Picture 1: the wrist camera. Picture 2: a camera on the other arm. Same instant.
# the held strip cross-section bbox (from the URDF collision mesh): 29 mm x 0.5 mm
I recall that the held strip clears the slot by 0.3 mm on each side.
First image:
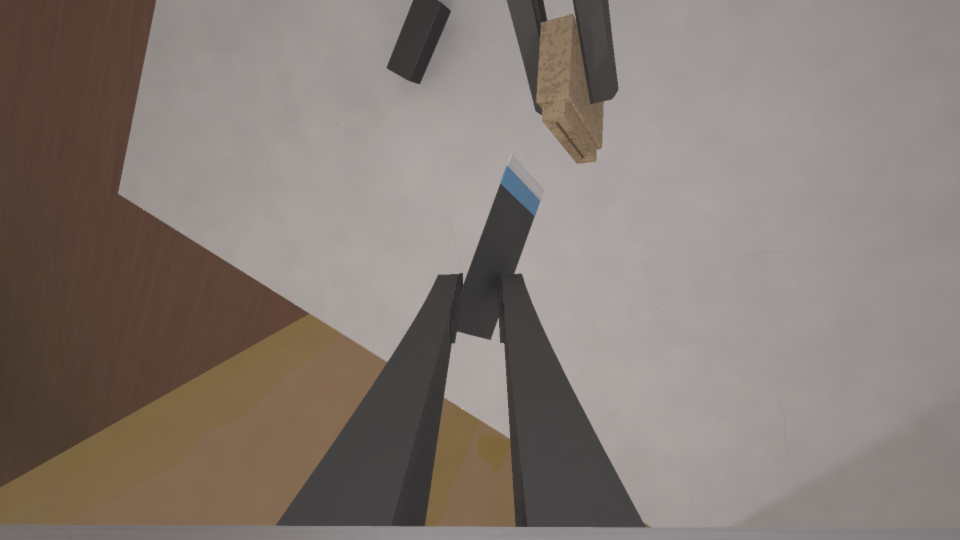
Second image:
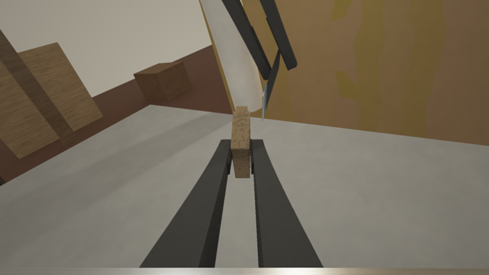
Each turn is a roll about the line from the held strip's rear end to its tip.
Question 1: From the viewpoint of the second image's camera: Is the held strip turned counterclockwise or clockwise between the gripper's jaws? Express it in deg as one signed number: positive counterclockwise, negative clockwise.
-28
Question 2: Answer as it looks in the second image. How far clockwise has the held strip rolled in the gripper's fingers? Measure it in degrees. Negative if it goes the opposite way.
28
